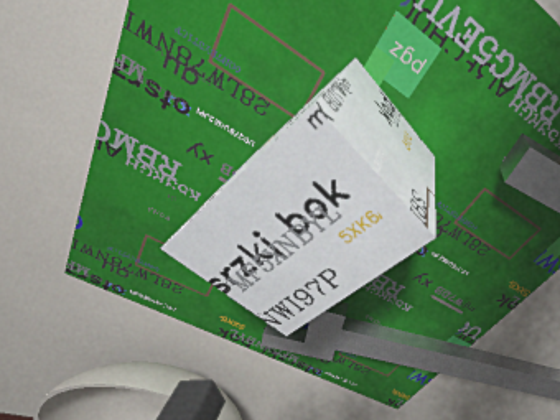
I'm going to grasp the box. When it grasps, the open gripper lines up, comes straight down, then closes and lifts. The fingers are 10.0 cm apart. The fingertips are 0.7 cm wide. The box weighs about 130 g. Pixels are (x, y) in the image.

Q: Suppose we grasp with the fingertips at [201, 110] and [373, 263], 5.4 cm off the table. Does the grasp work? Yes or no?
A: Yes
